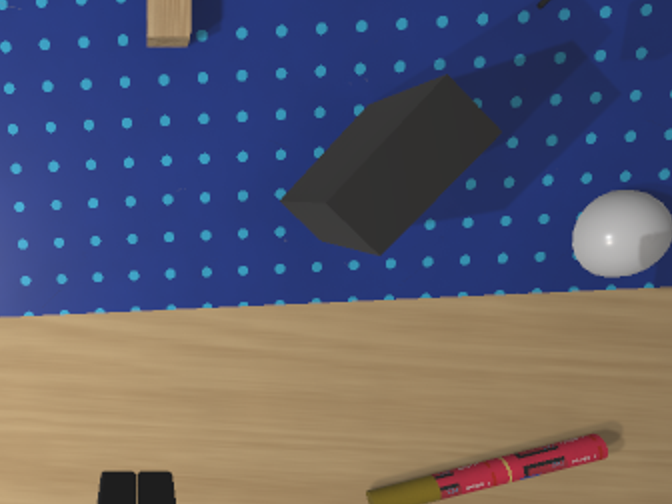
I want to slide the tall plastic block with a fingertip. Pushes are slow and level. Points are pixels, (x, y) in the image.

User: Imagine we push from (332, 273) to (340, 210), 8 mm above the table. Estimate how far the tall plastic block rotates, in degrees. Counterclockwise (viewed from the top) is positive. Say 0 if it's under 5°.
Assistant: -10
